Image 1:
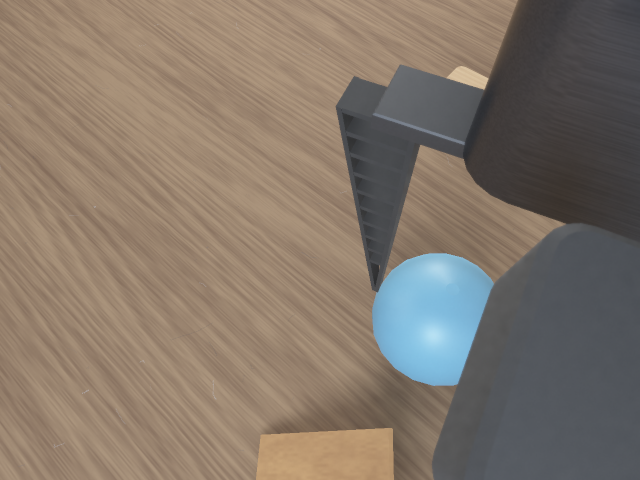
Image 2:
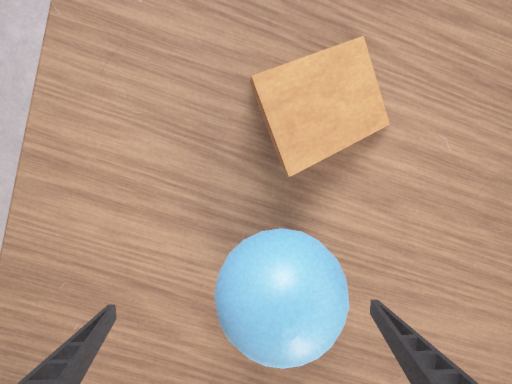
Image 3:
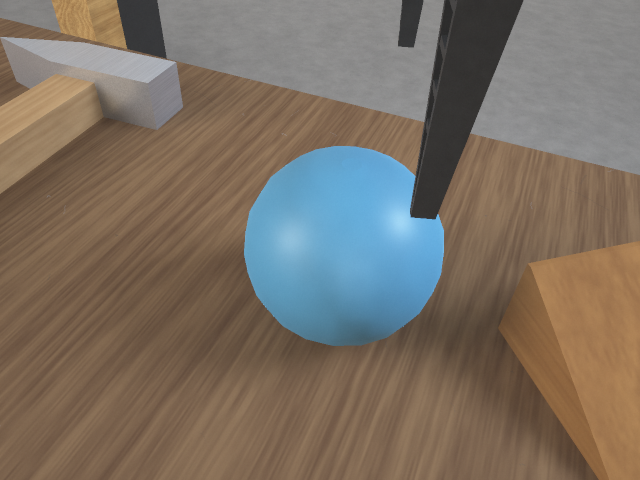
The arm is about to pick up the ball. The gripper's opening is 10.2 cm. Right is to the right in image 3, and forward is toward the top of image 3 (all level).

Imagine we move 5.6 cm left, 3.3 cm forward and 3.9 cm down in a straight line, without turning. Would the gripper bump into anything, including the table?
Yes.
